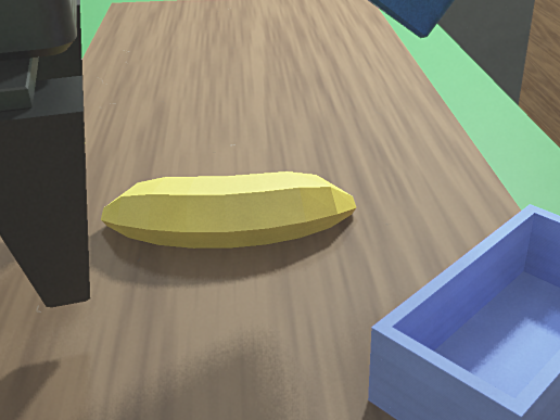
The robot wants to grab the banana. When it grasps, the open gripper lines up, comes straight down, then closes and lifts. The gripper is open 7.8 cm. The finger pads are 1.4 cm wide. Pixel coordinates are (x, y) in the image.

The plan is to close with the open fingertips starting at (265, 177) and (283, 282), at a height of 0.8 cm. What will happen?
It's held firmly, and lifts cleanly.
